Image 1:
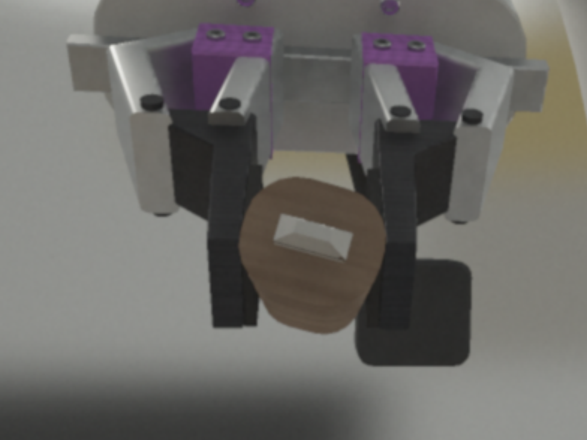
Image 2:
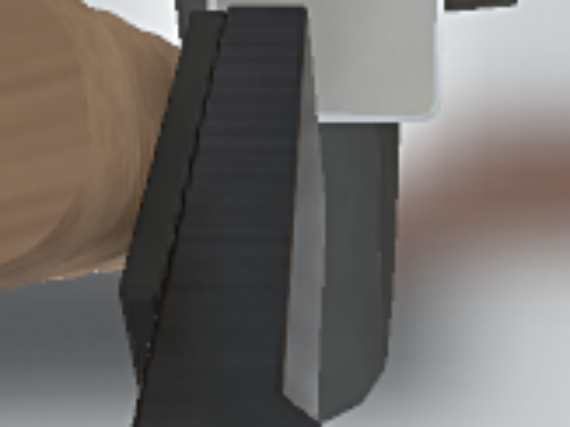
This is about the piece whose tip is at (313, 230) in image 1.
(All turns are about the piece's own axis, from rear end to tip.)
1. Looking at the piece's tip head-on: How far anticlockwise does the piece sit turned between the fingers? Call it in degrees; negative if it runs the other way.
-14

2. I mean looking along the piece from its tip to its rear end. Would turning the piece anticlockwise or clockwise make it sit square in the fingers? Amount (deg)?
anticlockwise, 14°

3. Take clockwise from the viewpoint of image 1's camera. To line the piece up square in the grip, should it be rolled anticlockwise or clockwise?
anticlockwise

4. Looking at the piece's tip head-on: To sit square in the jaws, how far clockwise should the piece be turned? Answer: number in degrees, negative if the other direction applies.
-14
